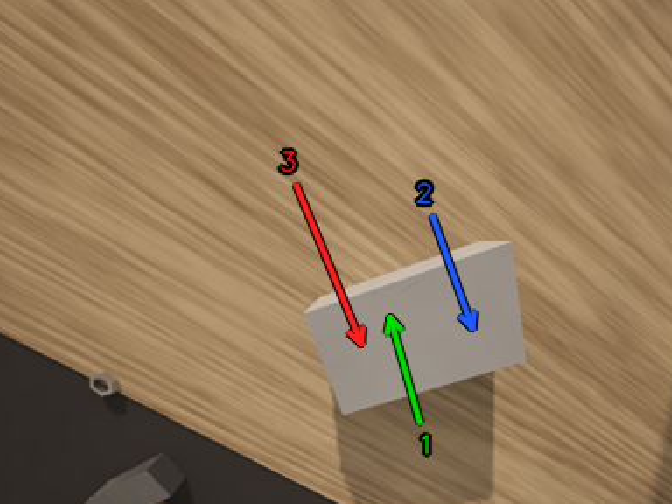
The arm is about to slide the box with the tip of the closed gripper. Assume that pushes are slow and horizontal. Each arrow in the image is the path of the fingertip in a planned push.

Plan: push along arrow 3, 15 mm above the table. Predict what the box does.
It slides, and turns counterclockwise by about 25° (seen from above).
